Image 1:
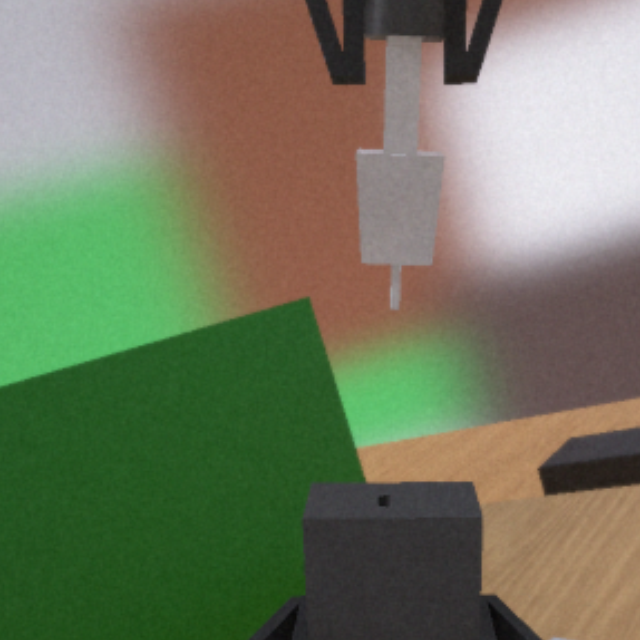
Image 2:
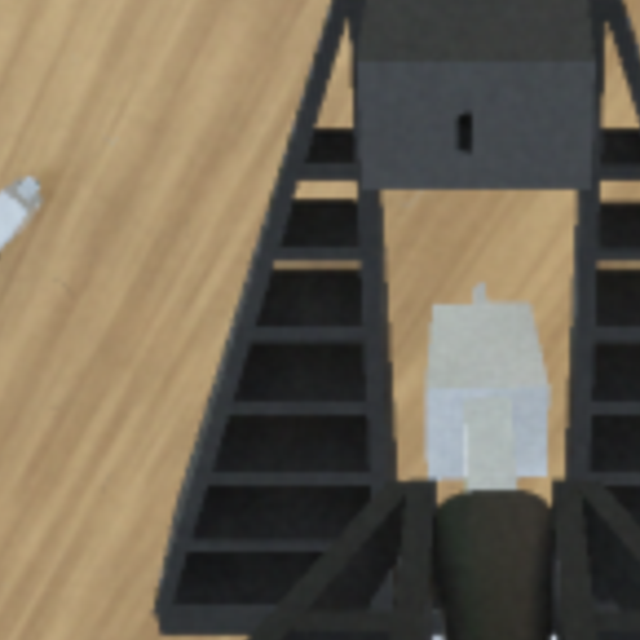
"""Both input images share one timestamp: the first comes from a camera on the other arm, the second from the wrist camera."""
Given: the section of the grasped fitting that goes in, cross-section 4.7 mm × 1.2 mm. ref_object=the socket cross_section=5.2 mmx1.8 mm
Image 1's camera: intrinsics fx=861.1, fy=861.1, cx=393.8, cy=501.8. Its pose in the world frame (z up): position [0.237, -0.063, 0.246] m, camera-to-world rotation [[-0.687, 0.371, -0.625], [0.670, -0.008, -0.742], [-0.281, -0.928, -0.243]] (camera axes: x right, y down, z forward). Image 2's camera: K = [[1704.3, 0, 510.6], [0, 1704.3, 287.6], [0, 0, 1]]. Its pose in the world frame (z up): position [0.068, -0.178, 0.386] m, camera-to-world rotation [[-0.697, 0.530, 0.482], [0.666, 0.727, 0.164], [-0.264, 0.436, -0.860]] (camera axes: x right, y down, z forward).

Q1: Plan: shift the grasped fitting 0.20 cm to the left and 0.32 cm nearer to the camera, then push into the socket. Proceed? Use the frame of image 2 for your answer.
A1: No. Swing the grasped fitting's rear end 2.6 degrees to the left and 4.7 degrees nearer to the camera, pivoting on its leading end. Then make that move, and slide it straight in.
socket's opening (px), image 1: (383, 500)
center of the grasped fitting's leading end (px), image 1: (394, 306)
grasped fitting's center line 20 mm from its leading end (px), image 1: (400, 150)
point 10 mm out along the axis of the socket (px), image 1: (382, 438)
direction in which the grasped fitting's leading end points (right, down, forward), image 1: [-0.03, 0.91, 0.42]
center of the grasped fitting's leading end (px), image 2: (479, 300)
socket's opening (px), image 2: (464, 133)
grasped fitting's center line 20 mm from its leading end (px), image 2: (487, 436)
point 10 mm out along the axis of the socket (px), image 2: (462, 175)
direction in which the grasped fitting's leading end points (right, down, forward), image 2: [-0.05, -0.61, 0.79]
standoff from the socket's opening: 2.98 cm
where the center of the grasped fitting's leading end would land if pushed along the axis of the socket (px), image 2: (481, 158)
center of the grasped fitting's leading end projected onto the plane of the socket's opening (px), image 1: (396, 508)
